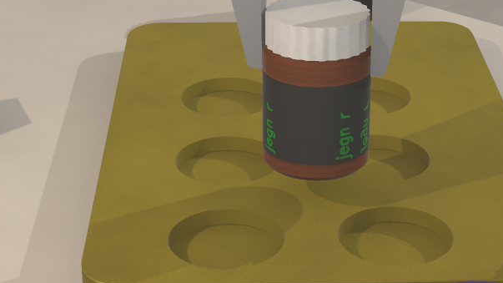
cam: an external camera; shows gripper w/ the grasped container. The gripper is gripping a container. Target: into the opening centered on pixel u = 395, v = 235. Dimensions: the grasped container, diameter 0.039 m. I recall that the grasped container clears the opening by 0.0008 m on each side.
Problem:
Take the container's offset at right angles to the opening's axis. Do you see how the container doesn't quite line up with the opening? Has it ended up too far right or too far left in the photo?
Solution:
It's ended up too far left.
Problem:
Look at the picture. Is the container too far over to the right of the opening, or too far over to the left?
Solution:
left
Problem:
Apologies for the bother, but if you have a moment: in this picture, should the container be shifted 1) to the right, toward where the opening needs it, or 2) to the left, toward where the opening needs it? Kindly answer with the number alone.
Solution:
1
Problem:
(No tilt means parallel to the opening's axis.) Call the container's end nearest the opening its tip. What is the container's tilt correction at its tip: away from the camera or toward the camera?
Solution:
The tip needs 2° away from the camera.
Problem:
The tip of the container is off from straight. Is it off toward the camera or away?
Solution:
toward
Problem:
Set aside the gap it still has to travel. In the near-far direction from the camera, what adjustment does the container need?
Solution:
Move it nearer the camera.
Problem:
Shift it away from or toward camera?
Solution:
Toward
